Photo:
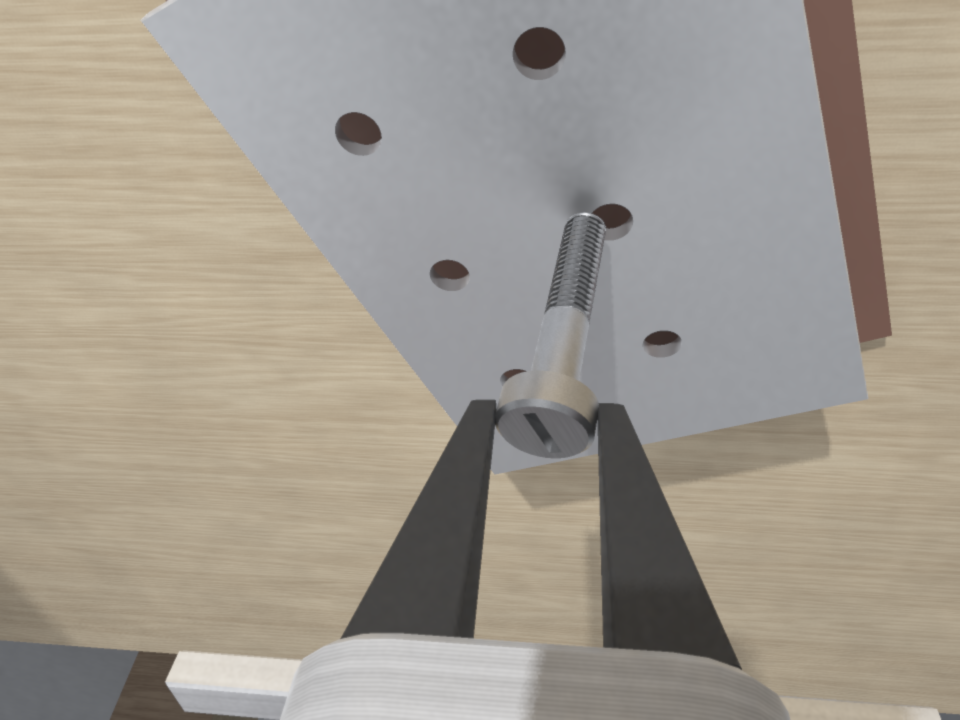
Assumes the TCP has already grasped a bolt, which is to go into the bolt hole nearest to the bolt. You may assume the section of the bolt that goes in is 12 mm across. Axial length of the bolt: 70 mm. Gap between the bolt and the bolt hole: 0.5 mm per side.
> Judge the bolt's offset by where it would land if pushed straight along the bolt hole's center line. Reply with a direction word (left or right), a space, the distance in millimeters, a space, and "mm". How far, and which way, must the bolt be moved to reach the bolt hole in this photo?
right 7.1 mm
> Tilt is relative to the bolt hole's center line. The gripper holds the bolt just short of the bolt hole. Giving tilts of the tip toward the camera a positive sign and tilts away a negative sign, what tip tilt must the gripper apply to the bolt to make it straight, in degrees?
-4.3°
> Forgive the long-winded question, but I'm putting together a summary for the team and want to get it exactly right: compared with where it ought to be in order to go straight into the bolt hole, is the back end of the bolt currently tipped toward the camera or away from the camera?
Away
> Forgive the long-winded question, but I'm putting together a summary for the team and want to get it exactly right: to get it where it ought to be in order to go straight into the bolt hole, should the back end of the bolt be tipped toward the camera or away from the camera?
Toward
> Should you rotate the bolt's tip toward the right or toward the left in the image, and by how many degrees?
Toward the left, 8.4°
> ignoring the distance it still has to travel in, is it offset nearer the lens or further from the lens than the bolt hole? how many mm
nearer the lens, 2.9 mm
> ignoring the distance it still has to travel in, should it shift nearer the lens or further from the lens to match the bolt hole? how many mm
further from the lens, 2.9 mm
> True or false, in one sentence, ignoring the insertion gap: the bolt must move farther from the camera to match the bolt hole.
True, it must move farther from the camera.
